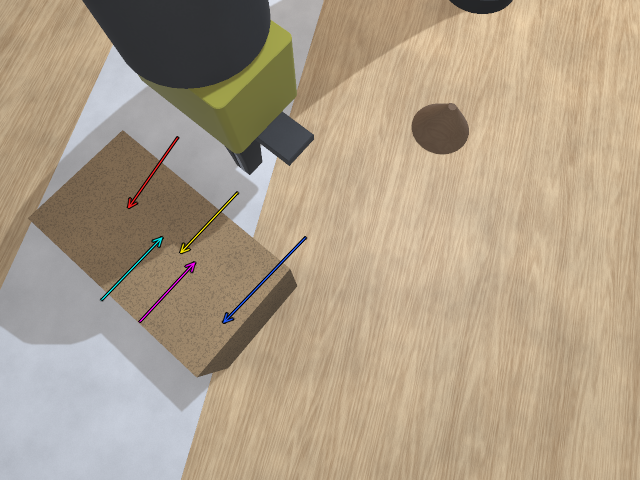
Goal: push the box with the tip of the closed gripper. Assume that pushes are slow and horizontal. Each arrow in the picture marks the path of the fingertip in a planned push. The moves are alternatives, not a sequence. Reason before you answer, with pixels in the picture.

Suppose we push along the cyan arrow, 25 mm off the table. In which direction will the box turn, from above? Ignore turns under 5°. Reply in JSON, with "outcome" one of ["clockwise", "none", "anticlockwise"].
Center of mass: [178, 256]
Path: [101, 299] to [161, 238]
Looking along the push, its line passes 33 mm left of the center of mass.
Pushing on the left turns it clockwise.
Answer: {"outcome": "clockwise"}

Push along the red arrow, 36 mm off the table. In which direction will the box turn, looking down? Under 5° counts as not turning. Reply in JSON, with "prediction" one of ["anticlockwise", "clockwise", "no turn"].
Center of mass: [178, 256]
Path: [177, 137] to [128, 207]
Looking along the push, its line passes 68 mm right of the center of mass.
Pushing on the right turns it counterclockwise.
Answer: {"prediction": "anticlockwise"}

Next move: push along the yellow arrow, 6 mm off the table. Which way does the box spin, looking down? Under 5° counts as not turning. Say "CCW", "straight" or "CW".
Center of mass: [178, 256]
Path: [237, 192] to [181, 252]
Looking along the push, its line passes 18 mm right of the center of mass.
Pushing on the right turns it counterclockwise.
Answer: CCW
